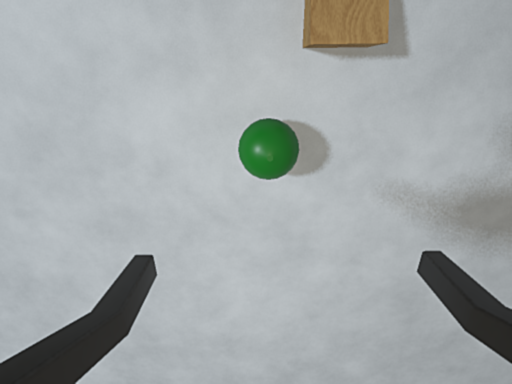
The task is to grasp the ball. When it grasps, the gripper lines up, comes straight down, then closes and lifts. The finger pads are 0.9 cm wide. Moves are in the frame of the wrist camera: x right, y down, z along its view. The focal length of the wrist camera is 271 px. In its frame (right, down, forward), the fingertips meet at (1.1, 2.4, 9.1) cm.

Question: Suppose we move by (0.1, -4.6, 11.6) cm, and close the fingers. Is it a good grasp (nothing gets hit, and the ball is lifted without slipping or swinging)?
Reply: No

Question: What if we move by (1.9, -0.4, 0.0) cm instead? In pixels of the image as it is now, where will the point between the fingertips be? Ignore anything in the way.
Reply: (342, 252)

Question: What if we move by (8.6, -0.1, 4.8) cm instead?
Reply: (442, 236)

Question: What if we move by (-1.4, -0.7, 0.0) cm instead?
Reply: (246, 243)
